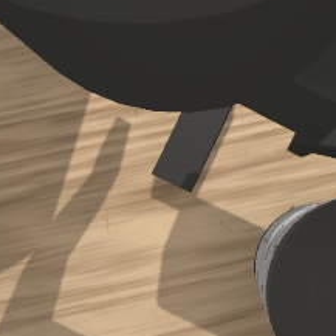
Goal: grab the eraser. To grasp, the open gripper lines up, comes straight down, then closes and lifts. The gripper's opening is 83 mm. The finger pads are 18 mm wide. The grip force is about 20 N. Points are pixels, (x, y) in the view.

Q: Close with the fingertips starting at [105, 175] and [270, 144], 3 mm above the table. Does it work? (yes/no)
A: yes
